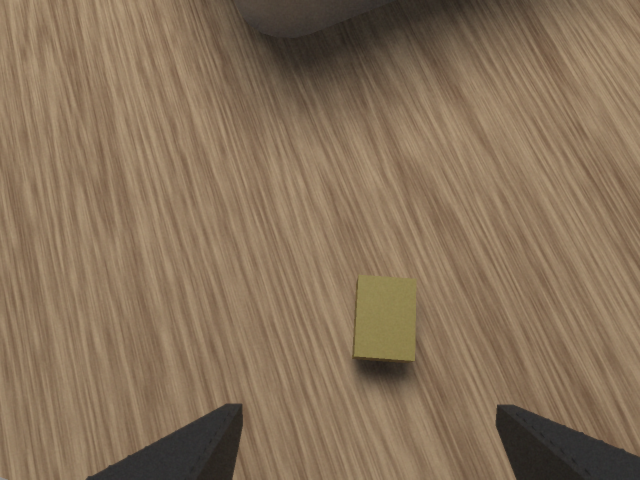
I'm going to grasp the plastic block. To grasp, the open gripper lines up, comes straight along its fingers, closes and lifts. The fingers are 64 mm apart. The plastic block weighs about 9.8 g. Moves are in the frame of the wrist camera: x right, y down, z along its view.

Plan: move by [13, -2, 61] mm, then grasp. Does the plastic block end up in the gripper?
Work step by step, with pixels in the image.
Open fingertips: [302, 350] and [471, 350]
Their height above the table: 7 mm
Way in: clear.
The fingers overlap it by 10 mm from their tips.
Width at the pads: 21 mm
Once gripped, the pads press on it head-on.
Weight: about 9.8 g
Center of mass: [383, 319]
The pads can hold that.
Answer: Yes.

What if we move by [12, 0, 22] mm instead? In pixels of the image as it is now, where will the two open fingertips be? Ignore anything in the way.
[296, 386] and [509, 386]

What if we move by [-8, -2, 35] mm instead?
[236, 368] and [431, 368]

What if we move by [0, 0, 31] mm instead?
[258, 378] and [459, 378]

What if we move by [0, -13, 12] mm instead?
[249, 351] and [479, 351]

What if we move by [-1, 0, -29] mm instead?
[213, 469] and [549, 471]

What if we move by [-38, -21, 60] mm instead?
[170, 301] and [337, 301]
